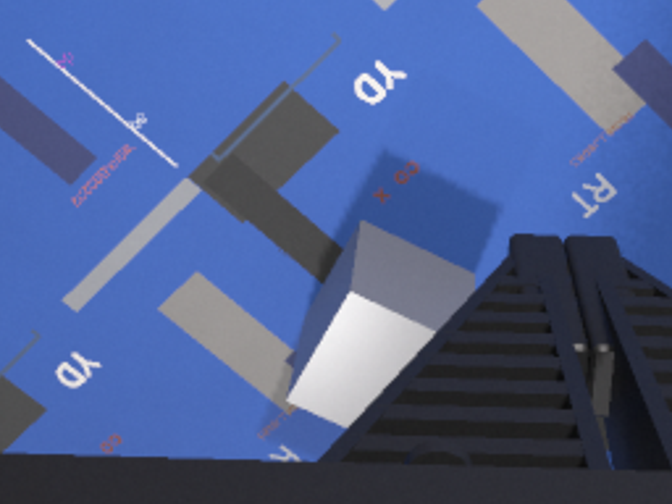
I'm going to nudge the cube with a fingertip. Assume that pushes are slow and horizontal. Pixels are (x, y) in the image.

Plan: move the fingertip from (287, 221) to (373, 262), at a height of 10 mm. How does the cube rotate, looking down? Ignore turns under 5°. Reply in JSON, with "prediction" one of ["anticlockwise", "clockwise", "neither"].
{"prediction": "clockwise"}

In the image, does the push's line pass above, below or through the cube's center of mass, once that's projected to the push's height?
Above it

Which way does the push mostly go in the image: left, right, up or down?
right
